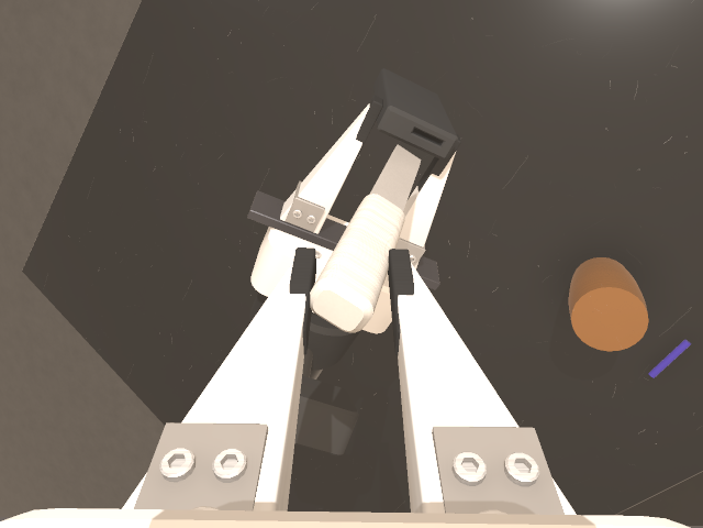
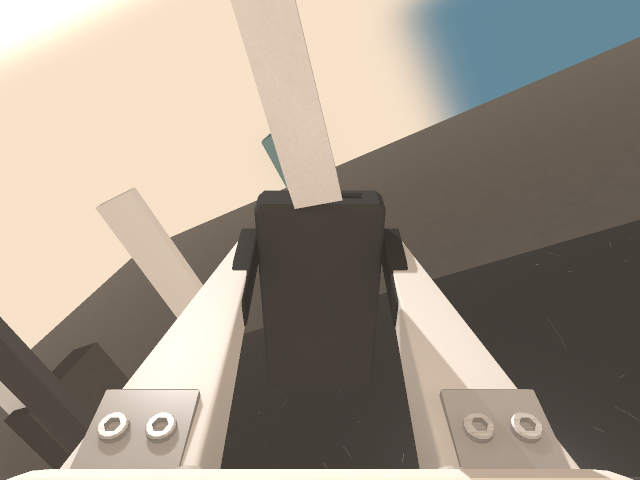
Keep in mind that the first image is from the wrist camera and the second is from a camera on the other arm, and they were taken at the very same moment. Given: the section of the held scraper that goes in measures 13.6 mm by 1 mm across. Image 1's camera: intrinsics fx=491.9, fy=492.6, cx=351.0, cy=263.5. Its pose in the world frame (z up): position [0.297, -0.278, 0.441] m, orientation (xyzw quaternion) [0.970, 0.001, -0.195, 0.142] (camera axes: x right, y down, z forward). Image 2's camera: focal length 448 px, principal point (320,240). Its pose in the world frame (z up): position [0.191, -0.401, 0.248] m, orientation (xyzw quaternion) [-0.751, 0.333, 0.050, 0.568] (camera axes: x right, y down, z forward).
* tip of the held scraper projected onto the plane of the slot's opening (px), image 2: (318,210)
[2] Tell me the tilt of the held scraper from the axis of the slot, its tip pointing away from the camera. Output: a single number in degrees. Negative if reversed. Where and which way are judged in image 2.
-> 1
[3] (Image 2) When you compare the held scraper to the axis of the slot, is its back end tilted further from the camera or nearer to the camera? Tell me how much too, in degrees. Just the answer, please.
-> nearer, 1 deg
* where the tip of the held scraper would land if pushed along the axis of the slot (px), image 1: (408,151)
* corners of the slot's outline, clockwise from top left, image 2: (309,194), (361,194), (362,197), (309,197)
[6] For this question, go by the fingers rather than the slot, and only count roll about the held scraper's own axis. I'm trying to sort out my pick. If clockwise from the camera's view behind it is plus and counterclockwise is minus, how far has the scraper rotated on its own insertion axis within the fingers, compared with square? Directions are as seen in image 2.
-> 30°
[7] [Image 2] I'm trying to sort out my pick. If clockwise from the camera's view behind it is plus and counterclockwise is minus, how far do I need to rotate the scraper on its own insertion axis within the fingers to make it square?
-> -30°
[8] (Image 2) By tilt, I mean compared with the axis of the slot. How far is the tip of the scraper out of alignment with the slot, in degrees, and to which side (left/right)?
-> 14 degrees, right
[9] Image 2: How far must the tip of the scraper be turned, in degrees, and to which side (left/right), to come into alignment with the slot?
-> 14 degrees, left
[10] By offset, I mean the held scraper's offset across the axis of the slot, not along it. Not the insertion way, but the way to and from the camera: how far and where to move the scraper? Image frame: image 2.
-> 9.6 mm farther from the camera
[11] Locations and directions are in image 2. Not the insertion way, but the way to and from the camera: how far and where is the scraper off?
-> 9.6 mm too close to the camera
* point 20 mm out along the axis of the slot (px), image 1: (433,154)
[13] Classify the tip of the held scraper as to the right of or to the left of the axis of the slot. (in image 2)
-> left
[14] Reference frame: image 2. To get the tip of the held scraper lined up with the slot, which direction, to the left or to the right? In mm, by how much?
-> right, 4.7 mm
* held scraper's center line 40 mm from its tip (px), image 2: (276,48)
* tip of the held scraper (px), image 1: (409,152)
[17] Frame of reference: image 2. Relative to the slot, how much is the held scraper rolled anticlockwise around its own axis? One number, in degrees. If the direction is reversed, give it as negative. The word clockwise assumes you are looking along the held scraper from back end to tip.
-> -5
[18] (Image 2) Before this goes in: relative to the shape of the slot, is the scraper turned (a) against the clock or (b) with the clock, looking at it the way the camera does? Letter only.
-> b
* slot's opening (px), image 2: (335,195)
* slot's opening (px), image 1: (427,137)
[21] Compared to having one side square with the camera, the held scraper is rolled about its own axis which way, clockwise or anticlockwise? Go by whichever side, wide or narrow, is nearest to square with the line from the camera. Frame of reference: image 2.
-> clockwise
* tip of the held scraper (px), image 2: (318,204)
